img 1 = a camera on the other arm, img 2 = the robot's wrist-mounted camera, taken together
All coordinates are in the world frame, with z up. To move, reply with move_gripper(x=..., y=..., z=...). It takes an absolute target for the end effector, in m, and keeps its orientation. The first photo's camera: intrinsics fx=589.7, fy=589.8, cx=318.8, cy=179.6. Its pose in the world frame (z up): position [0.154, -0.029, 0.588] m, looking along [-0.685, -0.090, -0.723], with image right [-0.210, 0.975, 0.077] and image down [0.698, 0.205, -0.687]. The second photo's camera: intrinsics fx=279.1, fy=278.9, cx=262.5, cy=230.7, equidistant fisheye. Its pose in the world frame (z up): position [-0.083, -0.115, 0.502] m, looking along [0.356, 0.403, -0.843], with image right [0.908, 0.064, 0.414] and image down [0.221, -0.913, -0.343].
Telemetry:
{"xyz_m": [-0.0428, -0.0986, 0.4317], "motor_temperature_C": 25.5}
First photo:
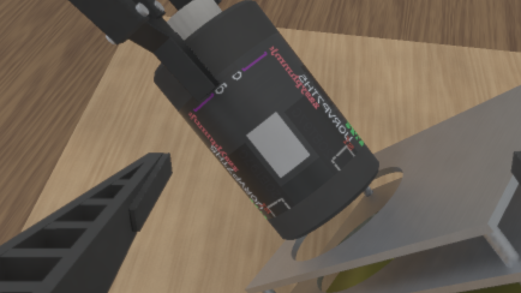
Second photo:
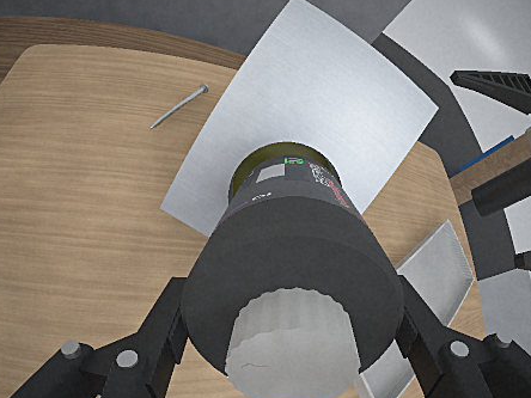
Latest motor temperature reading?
25.5 C
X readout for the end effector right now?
-0.0428 m
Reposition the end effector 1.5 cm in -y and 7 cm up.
move_gripper(x=-0.0428, y=-0.1136, z=0.5017)
